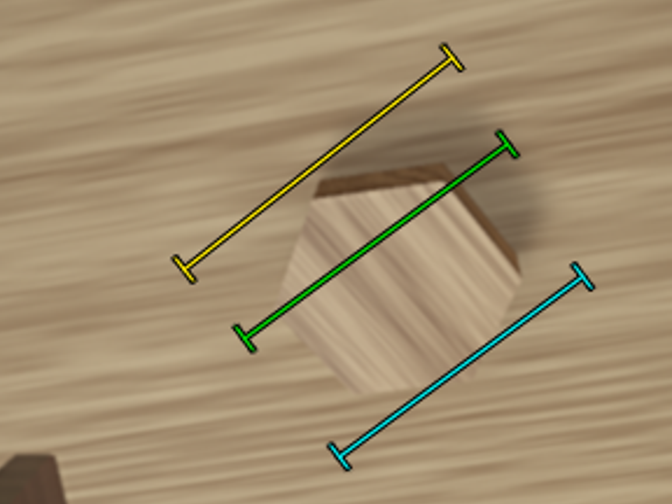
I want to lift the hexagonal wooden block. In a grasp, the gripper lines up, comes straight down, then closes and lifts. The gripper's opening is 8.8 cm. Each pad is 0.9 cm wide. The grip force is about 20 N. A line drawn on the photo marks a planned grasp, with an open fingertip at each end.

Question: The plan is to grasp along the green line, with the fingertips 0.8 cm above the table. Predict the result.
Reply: It's held firmly, and lifts cleanly.
